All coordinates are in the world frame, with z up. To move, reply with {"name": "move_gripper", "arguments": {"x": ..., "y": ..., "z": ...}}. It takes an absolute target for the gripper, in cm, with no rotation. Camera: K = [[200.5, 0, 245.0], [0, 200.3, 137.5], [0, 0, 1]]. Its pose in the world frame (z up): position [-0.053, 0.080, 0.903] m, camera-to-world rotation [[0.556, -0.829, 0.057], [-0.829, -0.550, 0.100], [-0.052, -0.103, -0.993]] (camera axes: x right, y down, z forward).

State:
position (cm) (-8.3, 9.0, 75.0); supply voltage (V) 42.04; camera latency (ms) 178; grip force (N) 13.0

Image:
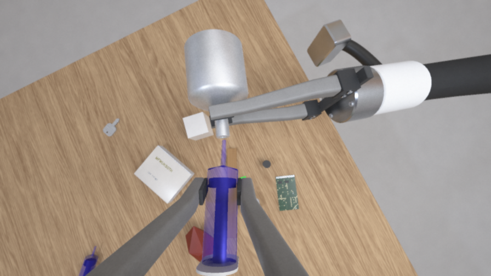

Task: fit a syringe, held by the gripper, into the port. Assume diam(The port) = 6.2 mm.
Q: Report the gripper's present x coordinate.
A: -8.3 cm
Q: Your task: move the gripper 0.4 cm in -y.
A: {"name": "move_gripper", "arguments": {"x": -8.3, "y": 8.6, "z": 75.0}}
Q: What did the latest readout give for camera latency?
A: 178 ms
